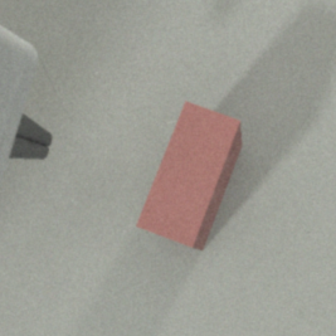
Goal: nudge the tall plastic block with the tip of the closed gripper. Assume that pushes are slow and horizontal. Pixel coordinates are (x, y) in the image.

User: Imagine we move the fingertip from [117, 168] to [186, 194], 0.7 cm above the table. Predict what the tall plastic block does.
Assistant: It slides, and turns counterclockwise by about 15° (seen from above).
